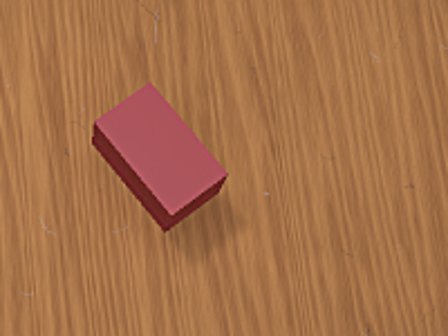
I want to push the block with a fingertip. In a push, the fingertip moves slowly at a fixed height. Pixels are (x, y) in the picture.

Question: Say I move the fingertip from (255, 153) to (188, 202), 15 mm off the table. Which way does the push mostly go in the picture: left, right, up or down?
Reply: left

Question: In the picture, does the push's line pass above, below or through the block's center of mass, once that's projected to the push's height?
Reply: Below it

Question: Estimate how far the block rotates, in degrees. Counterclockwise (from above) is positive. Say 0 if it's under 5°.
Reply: -34
